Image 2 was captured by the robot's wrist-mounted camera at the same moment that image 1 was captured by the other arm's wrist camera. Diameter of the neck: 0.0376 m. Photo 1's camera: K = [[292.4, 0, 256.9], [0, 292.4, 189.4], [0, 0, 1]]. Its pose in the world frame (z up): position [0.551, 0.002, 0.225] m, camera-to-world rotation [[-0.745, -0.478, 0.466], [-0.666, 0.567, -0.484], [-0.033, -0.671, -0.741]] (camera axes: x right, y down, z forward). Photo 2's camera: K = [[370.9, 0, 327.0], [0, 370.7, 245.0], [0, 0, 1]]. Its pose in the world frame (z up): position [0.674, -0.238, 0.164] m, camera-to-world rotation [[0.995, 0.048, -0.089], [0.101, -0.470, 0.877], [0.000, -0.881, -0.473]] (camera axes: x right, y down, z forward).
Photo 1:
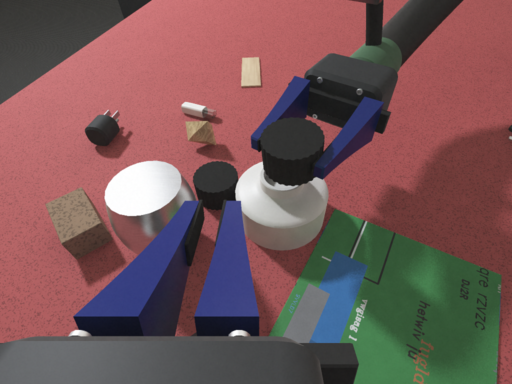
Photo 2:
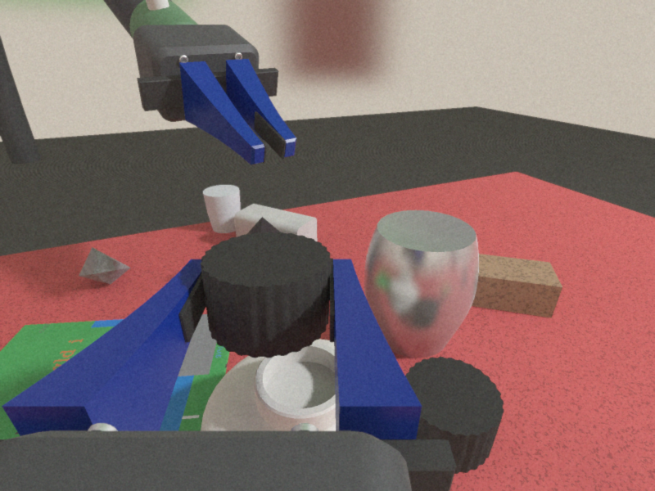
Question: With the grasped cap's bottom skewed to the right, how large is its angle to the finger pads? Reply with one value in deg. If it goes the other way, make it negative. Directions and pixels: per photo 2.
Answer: -1
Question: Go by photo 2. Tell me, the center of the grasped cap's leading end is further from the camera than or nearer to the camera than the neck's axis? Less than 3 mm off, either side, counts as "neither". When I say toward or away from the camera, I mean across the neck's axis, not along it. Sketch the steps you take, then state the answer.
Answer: Photo 2: bottom at [270, 318], neck at [303, 374]
Photo 1: bottom at [292, 163], neck at [282, 174]
Let g be the gap along the axis, d the offset away from photo 2's camera, and s the offset to the right in photo 2
s ≈ -10.9 mm
In photo 2 it looks 20.3 mm out along the axis: 0.68 g + 0.73 d + 0.04 s = 20.3
In photo 1 it looks 8.1 mm out along the axis: 0.71 g - 0.65 d + 0.27 s = 8.1
Solving: g = 22.4 mm, d = 7.5 mm
Answer: Further
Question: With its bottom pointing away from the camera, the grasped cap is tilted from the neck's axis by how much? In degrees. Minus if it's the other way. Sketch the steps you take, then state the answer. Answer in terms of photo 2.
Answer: If it were straight, the grasped cap would be seen about 51° from end-on
It's seen about 56° from end-on
Its upper end leans 56 - 51 = 5° further from the camera, so its bottom points nearer to the camera
Answer: -5
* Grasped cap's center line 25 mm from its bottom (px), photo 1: [291, 138]
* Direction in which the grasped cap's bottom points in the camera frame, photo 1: [0.10, 0.63, 0.77]
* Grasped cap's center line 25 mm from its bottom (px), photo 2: [267, 257]
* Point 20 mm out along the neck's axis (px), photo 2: [301, 334]
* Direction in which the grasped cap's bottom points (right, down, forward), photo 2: [-0.02, 0.92, 0.40]
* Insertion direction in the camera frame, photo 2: [0.00, 0.88, 0.47]
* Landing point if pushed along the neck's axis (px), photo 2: [274, 362]
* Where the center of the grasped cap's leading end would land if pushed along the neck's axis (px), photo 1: [290, 184]
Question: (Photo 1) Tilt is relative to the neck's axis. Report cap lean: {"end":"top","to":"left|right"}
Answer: {"end":"top","to":"left"}
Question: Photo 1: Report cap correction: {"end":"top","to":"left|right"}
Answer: {"end":"top","to":"right"}
